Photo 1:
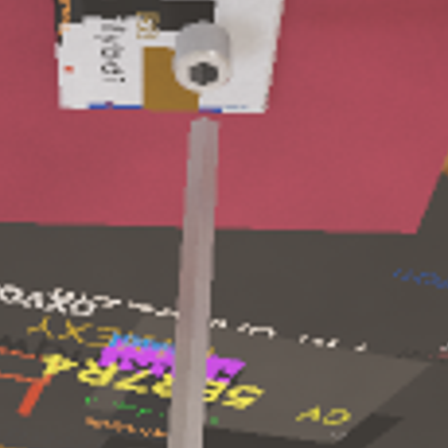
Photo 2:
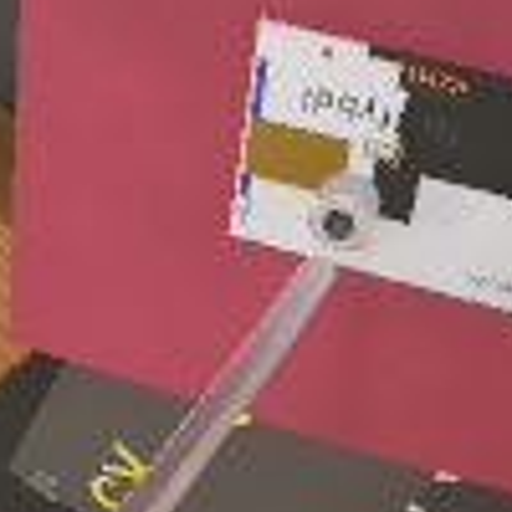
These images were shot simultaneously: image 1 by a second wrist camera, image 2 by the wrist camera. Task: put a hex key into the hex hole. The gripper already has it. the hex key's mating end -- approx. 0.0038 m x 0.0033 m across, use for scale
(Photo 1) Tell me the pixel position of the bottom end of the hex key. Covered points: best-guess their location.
(204, 125)

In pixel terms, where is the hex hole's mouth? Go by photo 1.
(203, 73)

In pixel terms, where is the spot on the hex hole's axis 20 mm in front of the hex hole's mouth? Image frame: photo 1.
(206, 202)

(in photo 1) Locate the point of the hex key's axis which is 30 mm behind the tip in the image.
(189, 366)

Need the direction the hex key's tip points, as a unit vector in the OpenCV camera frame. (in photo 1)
[0.07, -0.86, 0.51]

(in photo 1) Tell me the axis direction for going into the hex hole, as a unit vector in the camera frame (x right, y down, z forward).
[0.01, -0.80, 0.60]

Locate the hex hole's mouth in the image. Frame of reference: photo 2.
(338, 225)

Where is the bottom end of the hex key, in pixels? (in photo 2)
(320, 268)

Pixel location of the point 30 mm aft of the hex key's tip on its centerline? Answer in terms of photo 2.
(201, 432)

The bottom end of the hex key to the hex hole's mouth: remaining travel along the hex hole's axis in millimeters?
8.7 mm

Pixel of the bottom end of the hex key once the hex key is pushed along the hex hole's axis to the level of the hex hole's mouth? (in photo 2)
(338, 225)

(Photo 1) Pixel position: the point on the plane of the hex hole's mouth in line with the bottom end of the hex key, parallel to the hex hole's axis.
(203, 74)

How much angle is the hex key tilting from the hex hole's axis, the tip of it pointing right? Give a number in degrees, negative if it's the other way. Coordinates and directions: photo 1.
4

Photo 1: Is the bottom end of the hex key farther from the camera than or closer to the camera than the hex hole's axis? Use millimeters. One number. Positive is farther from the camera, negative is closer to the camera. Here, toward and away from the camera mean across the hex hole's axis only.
0.0

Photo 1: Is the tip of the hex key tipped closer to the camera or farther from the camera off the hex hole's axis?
Closer

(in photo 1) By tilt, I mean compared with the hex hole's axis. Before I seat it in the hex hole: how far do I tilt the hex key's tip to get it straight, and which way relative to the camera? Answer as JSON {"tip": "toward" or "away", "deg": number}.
{"tip": "away", "deg": 6}

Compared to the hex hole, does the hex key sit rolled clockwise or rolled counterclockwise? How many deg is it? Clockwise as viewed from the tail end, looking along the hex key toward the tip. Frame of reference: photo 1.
Hard to tell from this view: probably between 20° clockwise and 15° counterclockwise. I'd look again from closer, or from another side.
